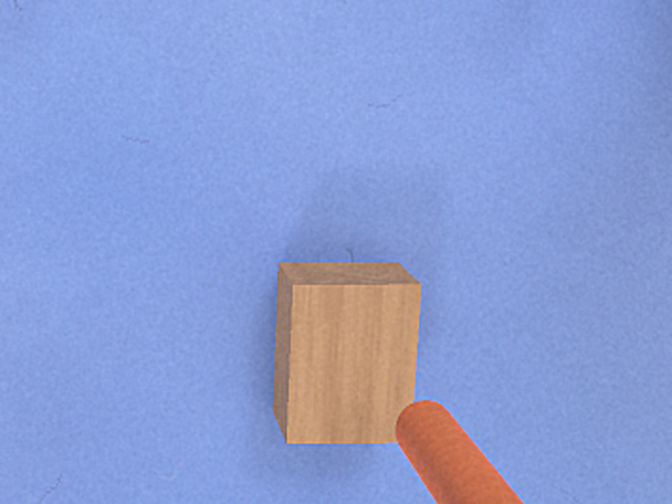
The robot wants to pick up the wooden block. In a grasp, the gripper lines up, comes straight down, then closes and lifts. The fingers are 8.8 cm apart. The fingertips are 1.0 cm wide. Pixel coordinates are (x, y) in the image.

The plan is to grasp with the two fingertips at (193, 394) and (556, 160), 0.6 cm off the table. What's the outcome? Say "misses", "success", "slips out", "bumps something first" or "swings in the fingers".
slips out
